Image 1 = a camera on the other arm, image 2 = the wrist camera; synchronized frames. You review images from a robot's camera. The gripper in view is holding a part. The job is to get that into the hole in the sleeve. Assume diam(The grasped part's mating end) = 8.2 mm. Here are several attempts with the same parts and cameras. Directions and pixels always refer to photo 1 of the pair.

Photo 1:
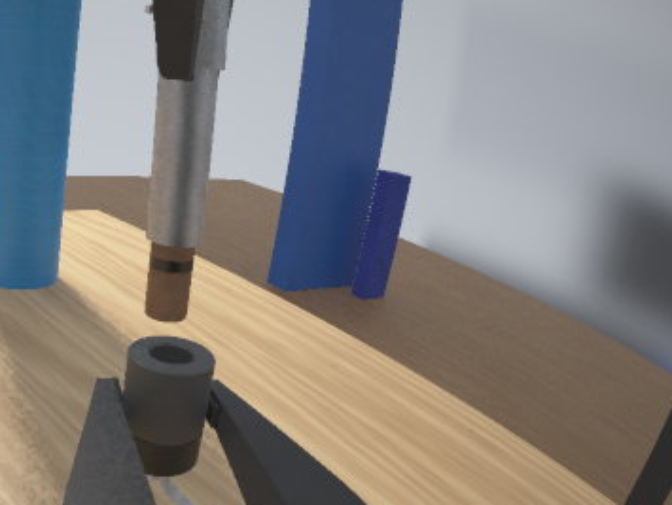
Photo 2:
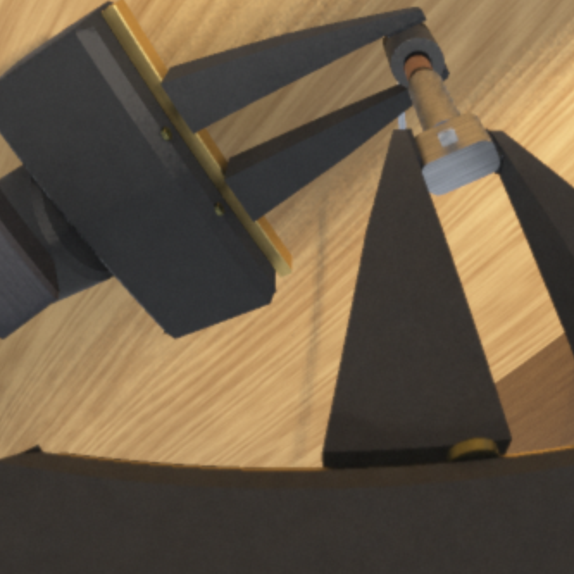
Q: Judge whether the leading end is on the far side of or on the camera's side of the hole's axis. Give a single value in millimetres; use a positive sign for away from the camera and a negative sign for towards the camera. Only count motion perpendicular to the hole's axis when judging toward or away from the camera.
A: -1.3

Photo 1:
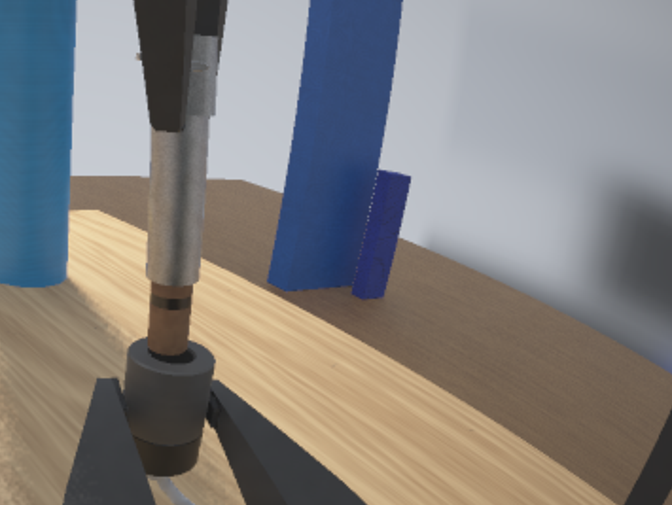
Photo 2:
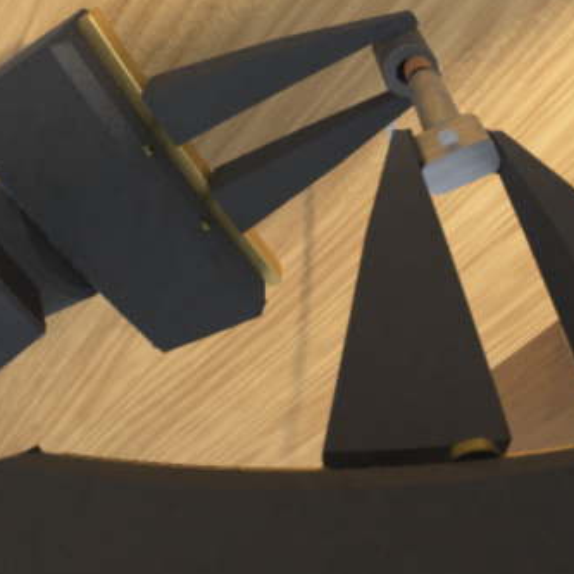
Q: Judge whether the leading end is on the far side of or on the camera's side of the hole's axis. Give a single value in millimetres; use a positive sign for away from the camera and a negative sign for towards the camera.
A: 2.1

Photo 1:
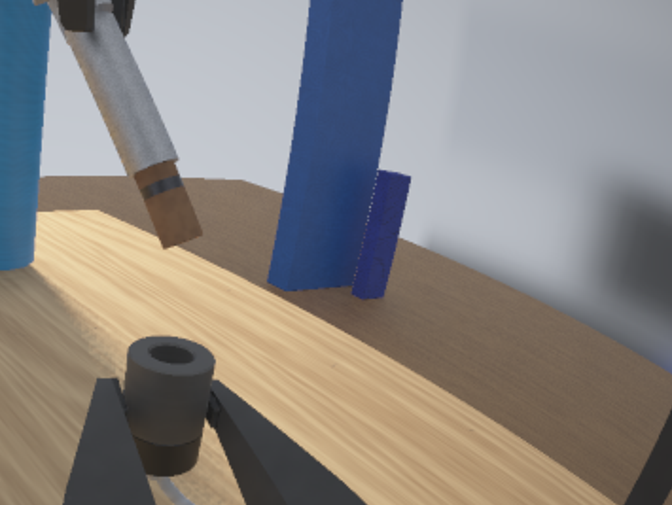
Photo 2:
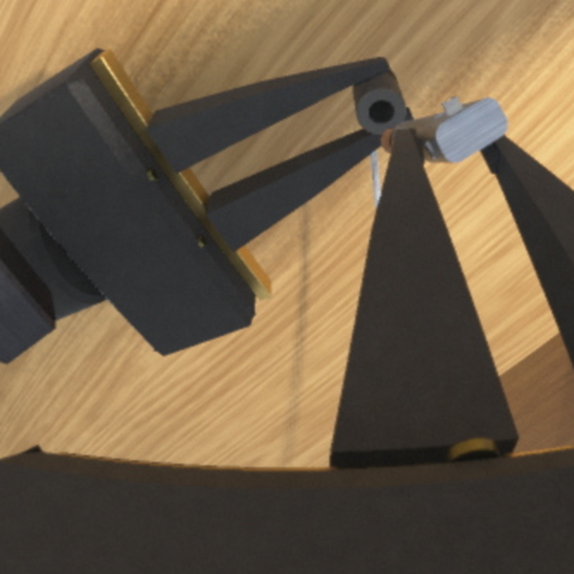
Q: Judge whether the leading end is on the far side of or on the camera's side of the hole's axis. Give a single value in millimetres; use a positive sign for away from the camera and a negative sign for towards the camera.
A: 1.3

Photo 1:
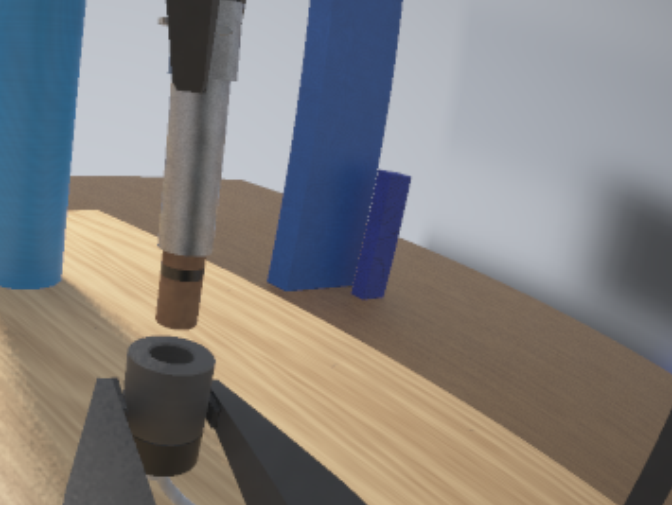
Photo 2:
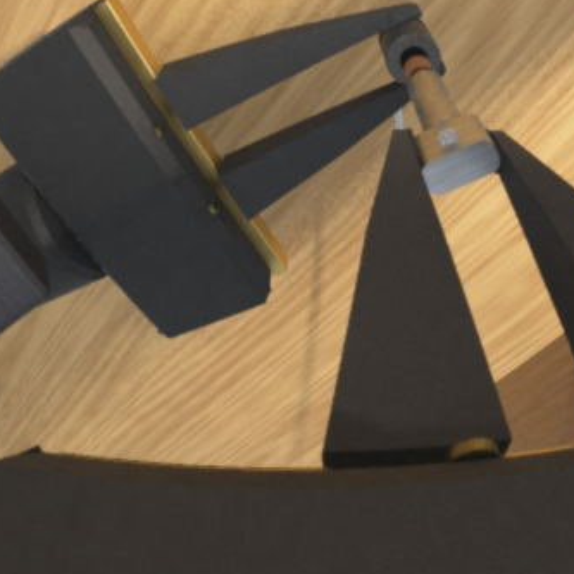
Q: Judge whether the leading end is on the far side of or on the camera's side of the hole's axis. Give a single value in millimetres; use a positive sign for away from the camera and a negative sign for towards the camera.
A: 0.0

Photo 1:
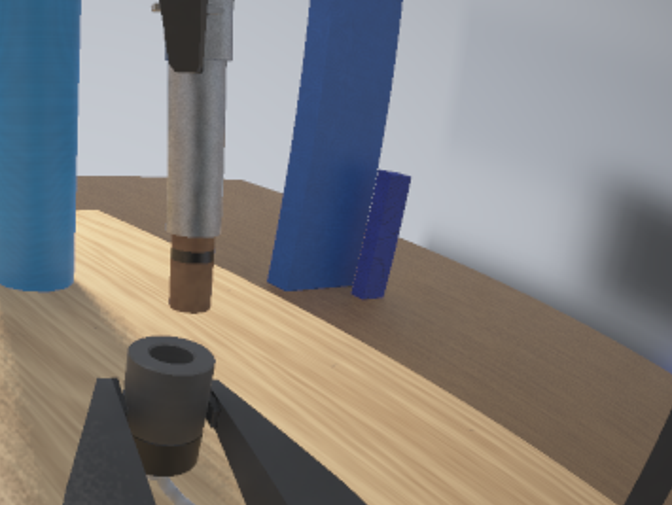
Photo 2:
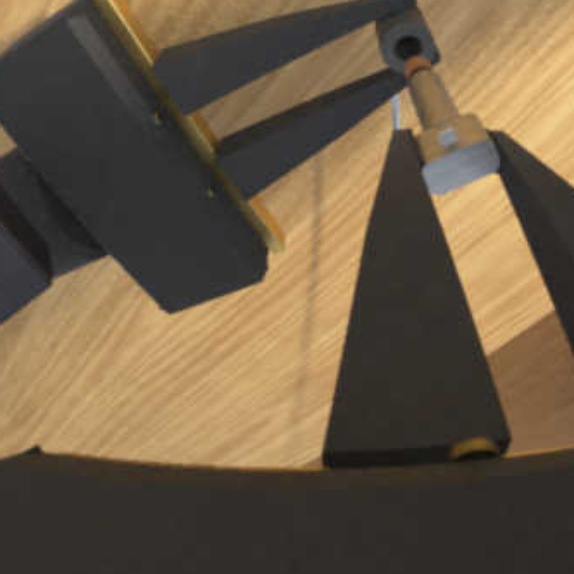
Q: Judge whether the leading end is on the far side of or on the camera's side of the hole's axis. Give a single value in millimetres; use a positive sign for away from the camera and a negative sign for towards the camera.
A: 1.2
